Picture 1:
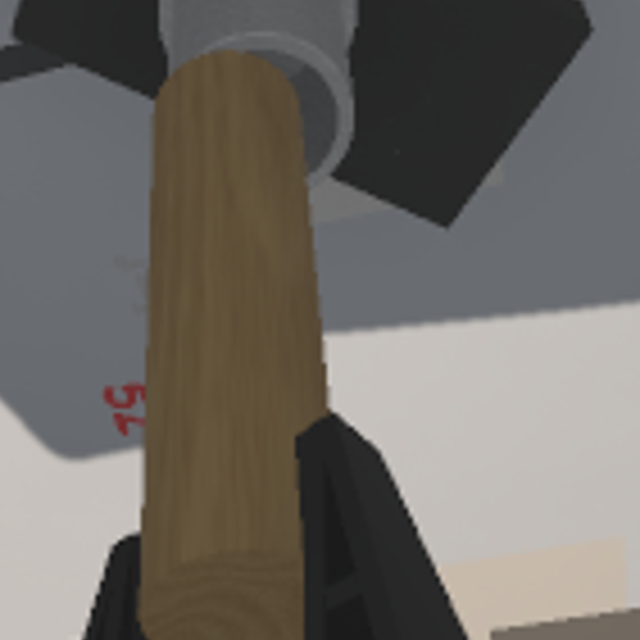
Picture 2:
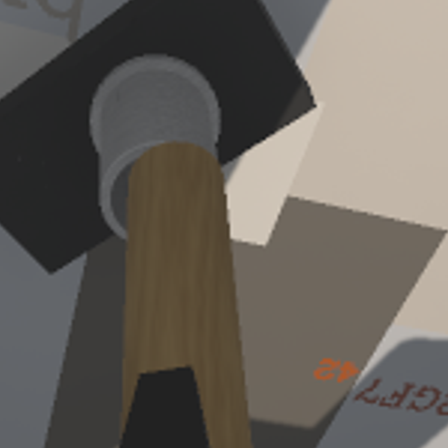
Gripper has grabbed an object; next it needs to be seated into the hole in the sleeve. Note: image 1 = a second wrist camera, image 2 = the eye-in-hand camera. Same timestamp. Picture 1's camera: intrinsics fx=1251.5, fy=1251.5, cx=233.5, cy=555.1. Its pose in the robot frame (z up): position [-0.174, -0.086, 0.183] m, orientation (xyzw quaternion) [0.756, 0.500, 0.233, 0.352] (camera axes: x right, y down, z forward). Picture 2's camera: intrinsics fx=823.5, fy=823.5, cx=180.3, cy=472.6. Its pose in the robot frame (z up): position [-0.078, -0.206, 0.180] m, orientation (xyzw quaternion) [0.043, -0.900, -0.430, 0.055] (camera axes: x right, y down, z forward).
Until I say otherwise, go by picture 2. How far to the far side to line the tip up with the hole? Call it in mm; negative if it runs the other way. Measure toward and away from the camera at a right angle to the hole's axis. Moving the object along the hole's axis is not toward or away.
2.9
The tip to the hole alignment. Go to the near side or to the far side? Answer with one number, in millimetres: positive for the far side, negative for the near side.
2.9
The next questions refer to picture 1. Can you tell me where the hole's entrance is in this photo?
(259, 124)
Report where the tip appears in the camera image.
(226, 119)
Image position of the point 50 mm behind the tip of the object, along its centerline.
(237, 403)
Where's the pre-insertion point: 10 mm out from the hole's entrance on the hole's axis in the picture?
(260, 169)
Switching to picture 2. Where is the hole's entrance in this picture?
(161, 199)
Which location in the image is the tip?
(176, 186)
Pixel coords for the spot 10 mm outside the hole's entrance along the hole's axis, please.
(164, 230)
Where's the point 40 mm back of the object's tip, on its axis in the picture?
(181, 328)
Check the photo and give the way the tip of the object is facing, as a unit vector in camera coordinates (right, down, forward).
[-0.02, -0.78, 0.62]
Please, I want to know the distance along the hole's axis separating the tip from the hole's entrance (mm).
0.5 mm
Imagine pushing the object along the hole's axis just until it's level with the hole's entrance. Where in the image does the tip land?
(176, 184)
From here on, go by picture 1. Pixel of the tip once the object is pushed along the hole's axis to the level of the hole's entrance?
(226, 117)
